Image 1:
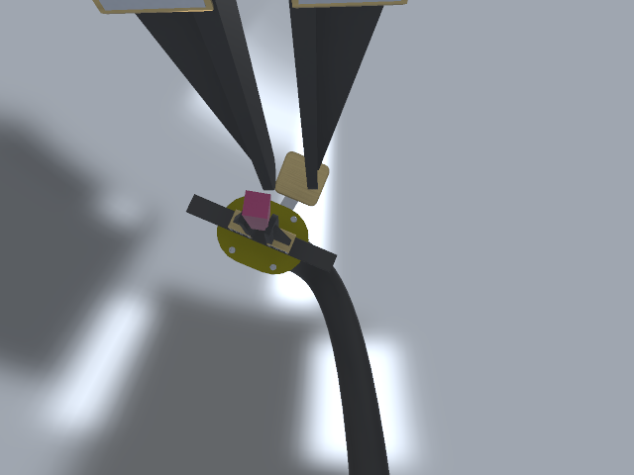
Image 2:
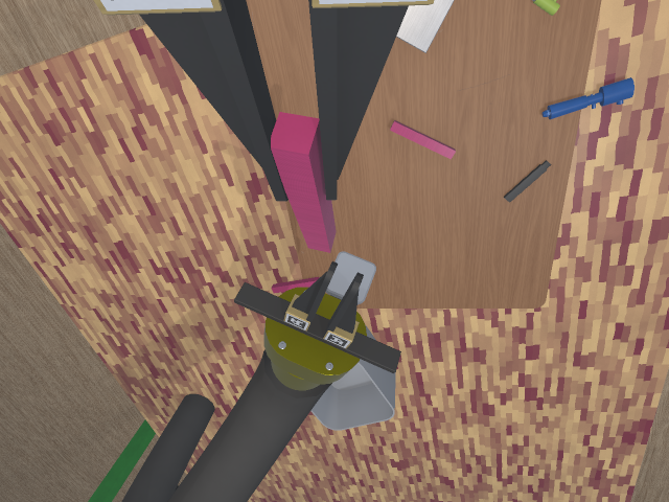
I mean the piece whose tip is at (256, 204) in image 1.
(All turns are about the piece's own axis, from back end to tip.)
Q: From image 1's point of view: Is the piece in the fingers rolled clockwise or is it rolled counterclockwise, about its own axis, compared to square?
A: counterclockwise

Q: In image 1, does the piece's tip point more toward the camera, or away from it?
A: toward

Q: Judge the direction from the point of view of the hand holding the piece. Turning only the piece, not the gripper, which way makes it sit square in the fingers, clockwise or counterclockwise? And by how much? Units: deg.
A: counterclockwise, 15°

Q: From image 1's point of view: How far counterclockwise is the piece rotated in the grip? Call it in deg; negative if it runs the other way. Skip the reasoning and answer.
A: +15
